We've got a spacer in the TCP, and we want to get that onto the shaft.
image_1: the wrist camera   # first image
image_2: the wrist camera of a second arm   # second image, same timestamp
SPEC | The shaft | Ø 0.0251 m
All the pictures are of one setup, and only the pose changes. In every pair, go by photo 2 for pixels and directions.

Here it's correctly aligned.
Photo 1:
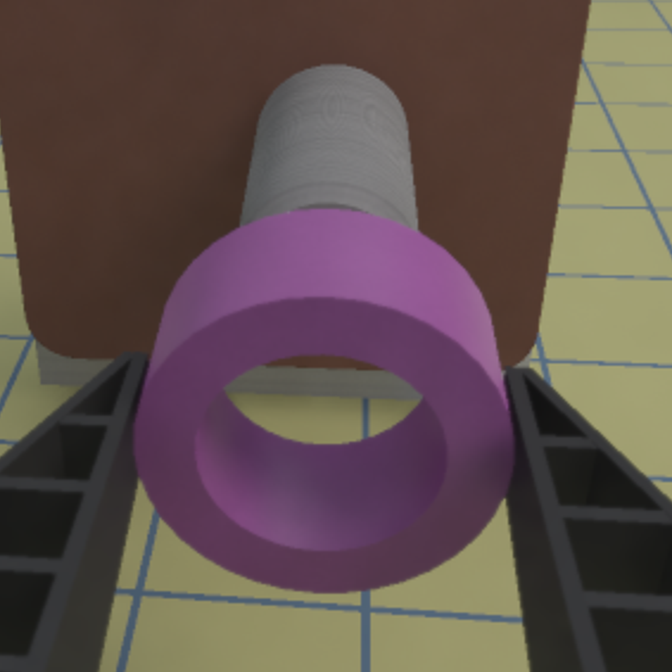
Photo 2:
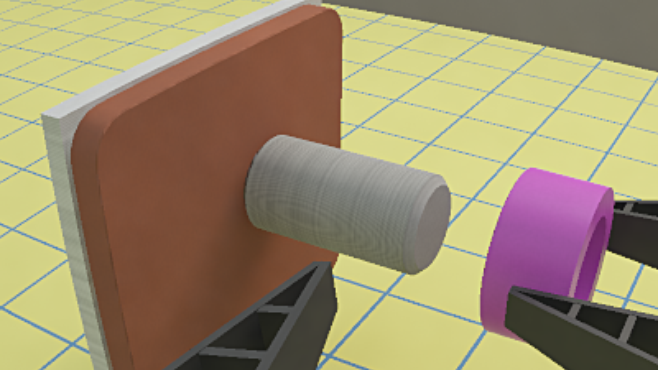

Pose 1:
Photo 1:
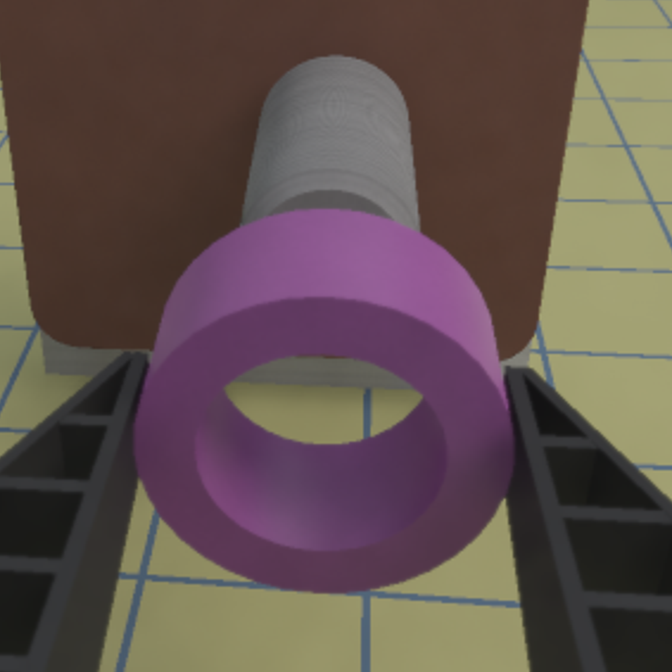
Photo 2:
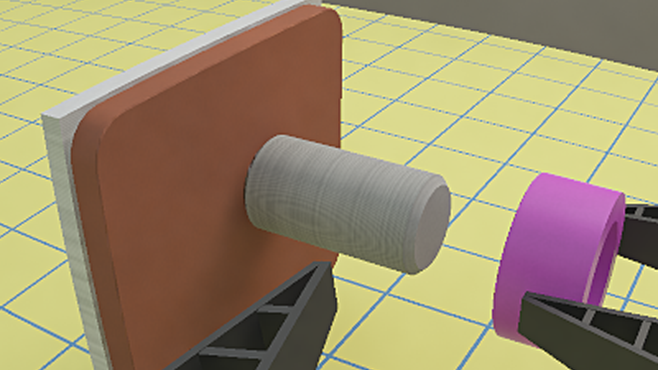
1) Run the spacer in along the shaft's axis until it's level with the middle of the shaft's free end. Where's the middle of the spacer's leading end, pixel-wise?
[433, 229]

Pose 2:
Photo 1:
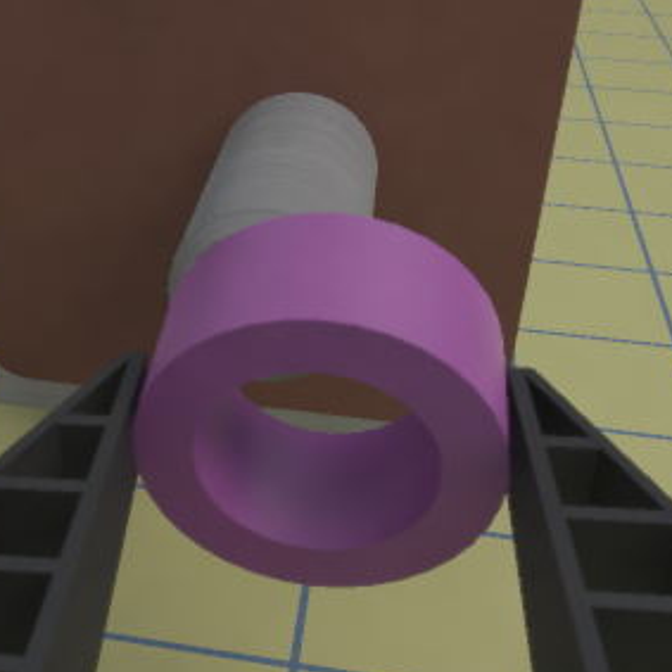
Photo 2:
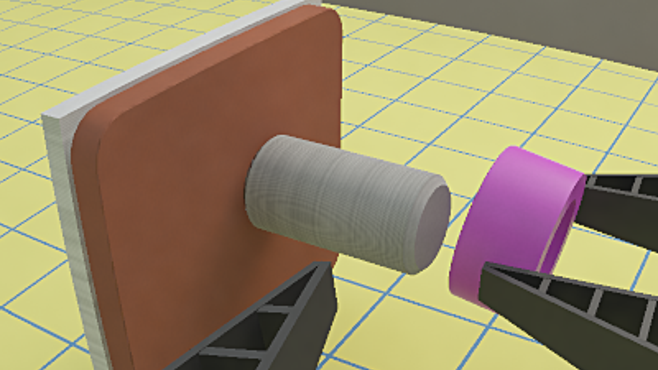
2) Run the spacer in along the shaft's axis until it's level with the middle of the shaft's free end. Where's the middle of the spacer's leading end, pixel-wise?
[449, 210]

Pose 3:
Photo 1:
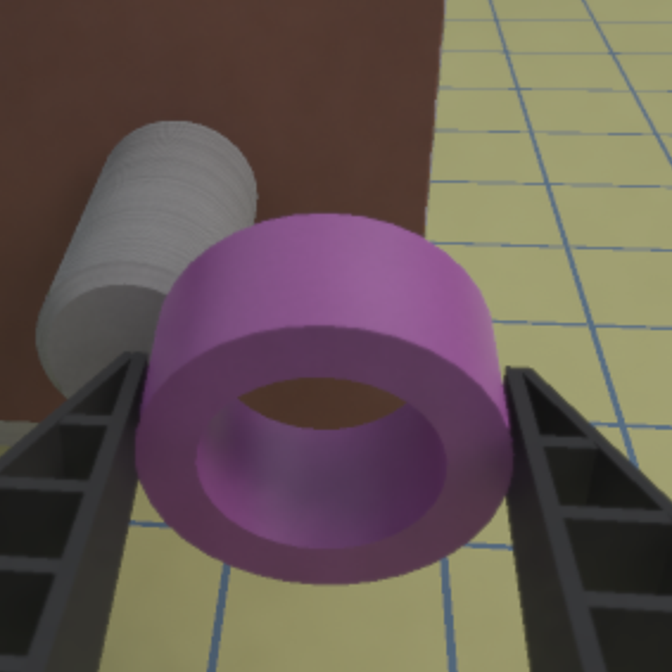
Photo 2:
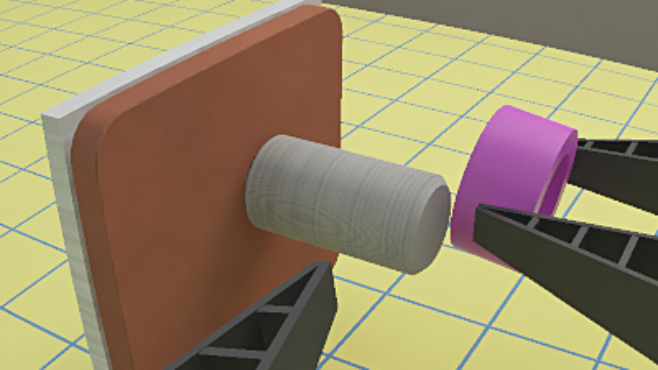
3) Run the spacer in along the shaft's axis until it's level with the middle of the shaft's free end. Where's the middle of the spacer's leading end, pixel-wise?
[472, 173]

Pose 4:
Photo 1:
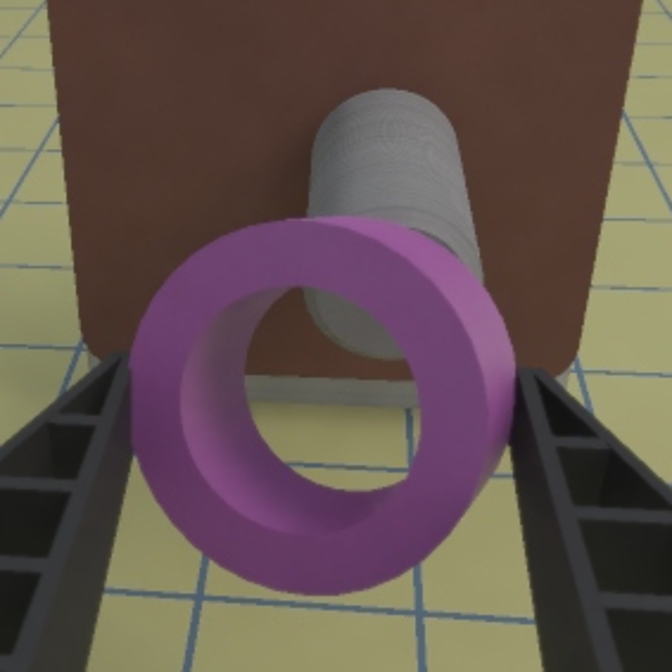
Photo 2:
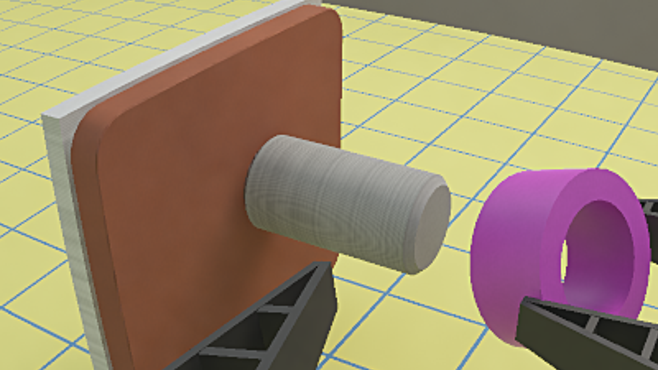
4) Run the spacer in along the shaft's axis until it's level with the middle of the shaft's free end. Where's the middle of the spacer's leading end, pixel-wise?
[422, 228]

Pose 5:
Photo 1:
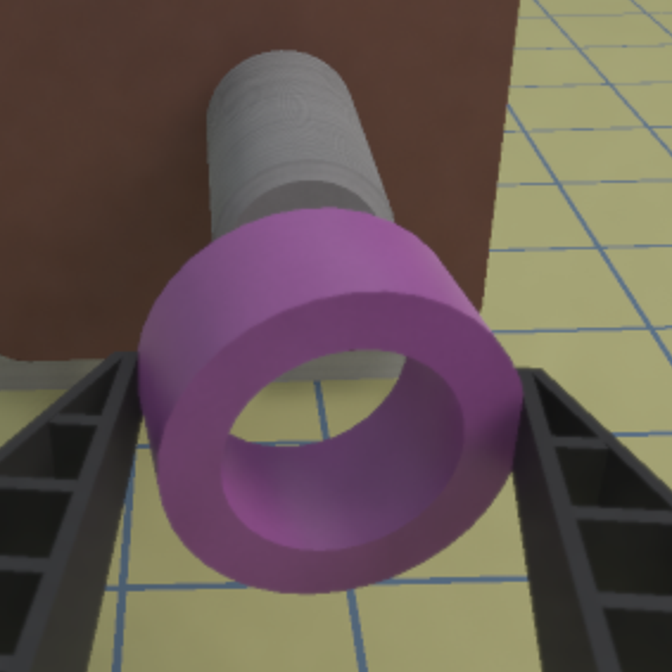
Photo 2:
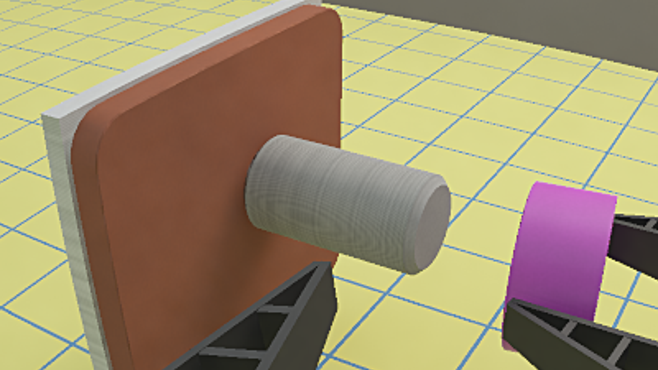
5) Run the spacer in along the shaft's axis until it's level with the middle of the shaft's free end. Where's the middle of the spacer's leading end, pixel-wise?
[428, 238]
